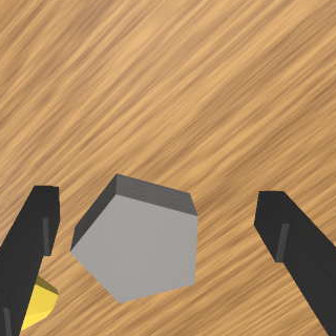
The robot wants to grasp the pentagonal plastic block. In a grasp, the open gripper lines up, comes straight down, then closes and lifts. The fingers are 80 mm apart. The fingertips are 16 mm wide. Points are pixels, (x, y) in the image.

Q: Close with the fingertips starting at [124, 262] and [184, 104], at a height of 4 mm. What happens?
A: A finger hits the pentagonal plastic block on the way in.
